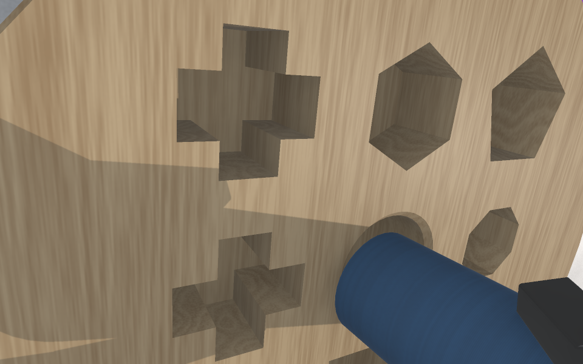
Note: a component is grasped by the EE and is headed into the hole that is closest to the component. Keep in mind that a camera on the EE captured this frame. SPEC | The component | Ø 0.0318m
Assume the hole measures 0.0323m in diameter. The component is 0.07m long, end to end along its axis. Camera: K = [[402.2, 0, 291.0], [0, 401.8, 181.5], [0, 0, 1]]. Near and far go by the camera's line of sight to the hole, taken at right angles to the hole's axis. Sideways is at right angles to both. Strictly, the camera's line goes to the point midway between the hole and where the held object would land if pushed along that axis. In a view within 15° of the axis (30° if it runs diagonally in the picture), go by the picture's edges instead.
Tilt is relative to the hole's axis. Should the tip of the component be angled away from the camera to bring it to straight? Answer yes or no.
yes
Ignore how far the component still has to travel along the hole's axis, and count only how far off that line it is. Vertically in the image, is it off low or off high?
Low
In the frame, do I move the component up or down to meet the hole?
up
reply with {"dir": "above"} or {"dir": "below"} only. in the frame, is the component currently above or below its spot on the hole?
{"dir": "below"}
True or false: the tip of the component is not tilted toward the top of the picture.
True
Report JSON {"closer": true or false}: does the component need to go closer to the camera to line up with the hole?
{"closer": false}
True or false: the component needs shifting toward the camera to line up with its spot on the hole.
False
